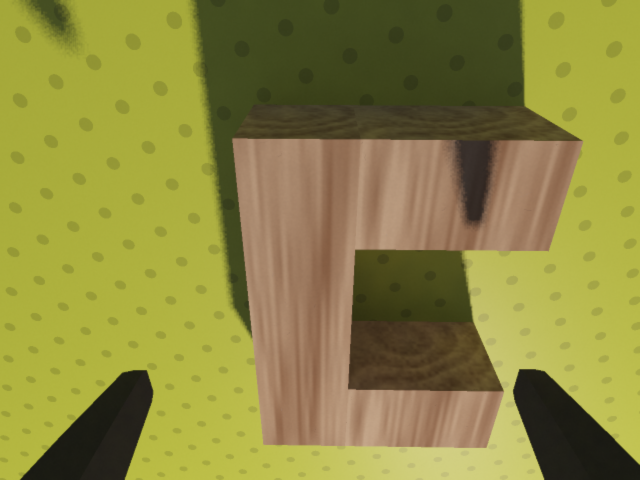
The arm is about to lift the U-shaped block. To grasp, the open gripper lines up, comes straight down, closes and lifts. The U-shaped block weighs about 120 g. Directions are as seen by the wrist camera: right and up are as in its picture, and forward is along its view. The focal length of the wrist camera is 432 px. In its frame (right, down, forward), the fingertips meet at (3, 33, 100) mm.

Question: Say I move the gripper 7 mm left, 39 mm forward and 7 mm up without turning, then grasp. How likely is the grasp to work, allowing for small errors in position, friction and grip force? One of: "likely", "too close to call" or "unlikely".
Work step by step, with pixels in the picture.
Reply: Open fingertips: (176, 319) and (439, 317)
Their height above the table: 21 mm
Way in: clear.
The fingers overlap it by 12 mm from their tips.
Width at the pads: 28 mm
Once gripped, the pads press on it head-on.
Weight: about 120 g
Center of mass: (361, 292), 20 mm horizontally from the middle of where it's gripped
The pads can hold that.
Answer: likely

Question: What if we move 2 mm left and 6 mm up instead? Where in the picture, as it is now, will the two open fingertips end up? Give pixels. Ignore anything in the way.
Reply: (142, 355) and (507, 353)

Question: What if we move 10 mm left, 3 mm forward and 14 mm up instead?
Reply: (116, 317) and (469, 315)

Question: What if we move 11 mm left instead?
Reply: (101, 381) and (466, 380)

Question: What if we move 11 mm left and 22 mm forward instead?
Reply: (142, 355) and (440, 354)

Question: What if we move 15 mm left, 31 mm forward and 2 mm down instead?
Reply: (141, 355) and (419, 354)
